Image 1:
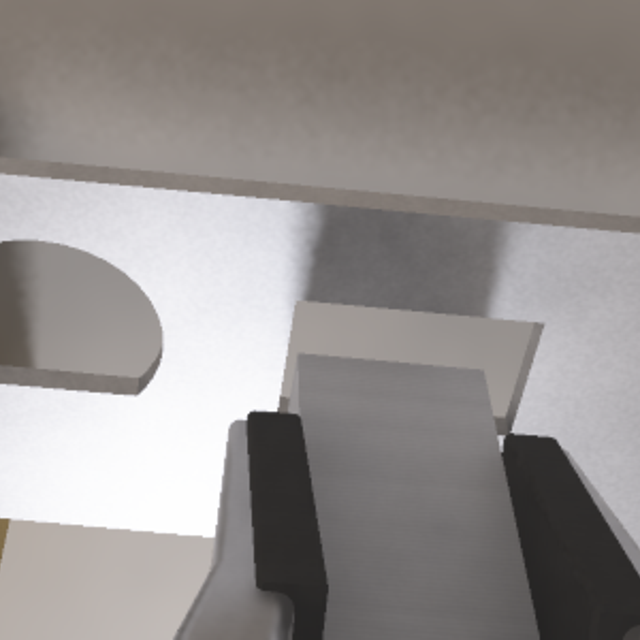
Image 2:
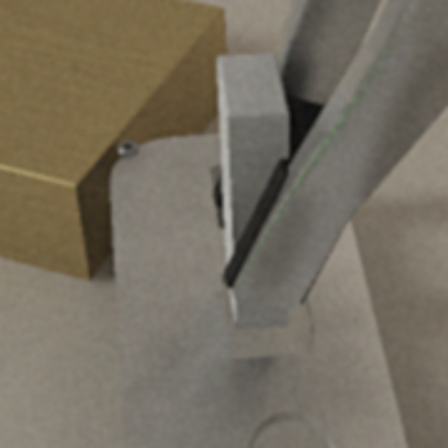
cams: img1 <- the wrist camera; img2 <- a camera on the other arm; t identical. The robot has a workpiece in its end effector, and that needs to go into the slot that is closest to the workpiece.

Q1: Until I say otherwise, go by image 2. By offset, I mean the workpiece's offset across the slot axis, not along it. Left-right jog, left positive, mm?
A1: -2.5 mm

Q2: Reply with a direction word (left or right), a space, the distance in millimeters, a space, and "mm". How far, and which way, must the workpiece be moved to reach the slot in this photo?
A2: right 2.5 mm

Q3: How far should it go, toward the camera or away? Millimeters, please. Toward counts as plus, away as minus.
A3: +2.8 mm
